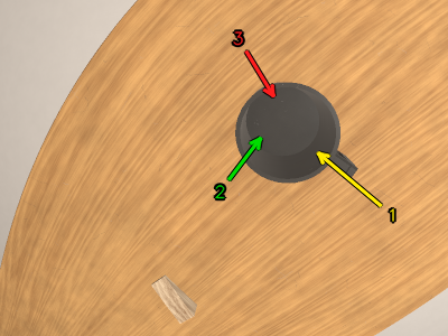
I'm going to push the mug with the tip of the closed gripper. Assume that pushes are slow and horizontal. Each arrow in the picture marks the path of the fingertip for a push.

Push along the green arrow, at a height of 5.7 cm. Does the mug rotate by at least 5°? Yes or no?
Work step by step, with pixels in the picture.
The push goes from [229, 179] to [260, 138].
In the picture, it goes mostly up.
The center of mass is at [290, 129]. Projected to the push's height, it's at [293, 133].
The push's line passes left of the center of mass.
Pushing up, left of the center of mass, turns it clockwise.
Answer: Yes
